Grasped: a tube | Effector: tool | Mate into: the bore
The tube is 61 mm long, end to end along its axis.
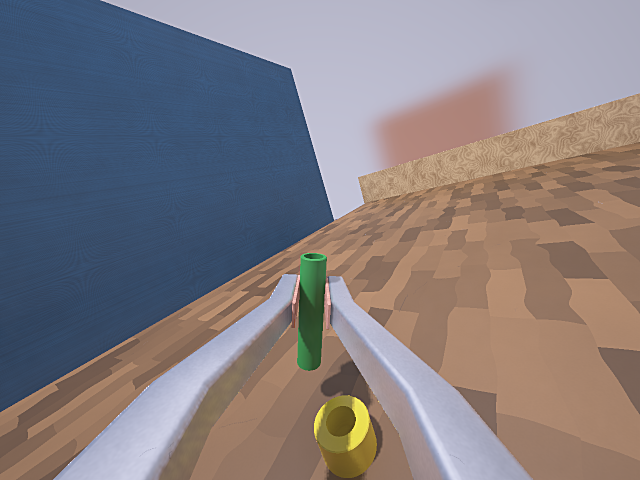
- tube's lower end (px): (309, 361)
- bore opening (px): (340, 420)
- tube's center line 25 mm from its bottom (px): (310, 321)
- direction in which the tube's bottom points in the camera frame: [-0.05, 0.98, 0.21]
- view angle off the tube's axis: 50 degrees
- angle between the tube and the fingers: 90 degrees
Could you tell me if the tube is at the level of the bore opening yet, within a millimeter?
no
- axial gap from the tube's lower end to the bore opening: 10 mm
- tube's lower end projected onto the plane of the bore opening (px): (314, 376)
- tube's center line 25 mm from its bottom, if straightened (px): (295, 323)
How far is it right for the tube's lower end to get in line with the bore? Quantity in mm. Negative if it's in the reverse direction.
5
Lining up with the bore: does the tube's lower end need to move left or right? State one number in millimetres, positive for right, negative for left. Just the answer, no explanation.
5
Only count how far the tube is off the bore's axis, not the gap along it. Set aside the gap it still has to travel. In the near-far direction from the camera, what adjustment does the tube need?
Move it nearer the camera.
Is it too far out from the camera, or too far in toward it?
Too far out from the camera, 31 mm.
